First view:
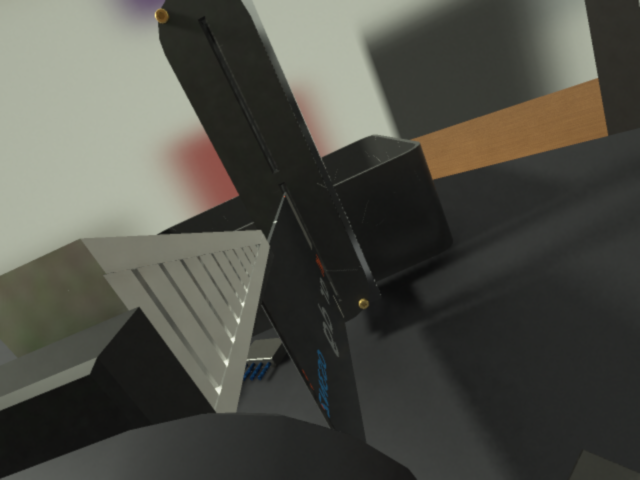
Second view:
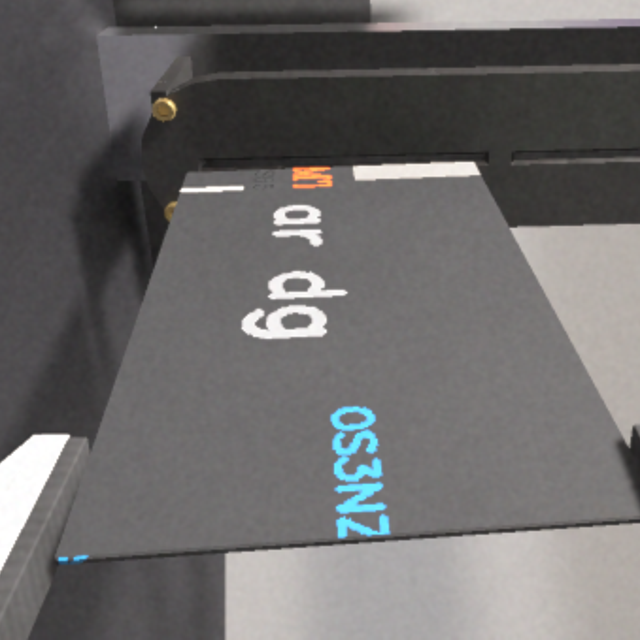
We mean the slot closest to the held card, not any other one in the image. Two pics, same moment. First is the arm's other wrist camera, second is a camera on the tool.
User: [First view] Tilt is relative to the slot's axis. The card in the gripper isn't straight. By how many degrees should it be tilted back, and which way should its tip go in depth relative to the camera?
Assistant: 2°, tip toward the camera
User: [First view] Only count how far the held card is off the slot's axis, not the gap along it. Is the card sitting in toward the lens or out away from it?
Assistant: out
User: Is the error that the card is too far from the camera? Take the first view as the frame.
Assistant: Yes
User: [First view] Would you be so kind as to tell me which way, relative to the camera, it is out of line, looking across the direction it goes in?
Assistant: Away from the camera
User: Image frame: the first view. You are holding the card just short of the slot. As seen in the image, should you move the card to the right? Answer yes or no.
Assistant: No
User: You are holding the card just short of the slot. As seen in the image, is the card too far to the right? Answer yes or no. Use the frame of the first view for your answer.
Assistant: Yes
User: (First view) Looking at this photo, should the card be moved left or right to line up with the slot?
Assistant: It should be moved left.
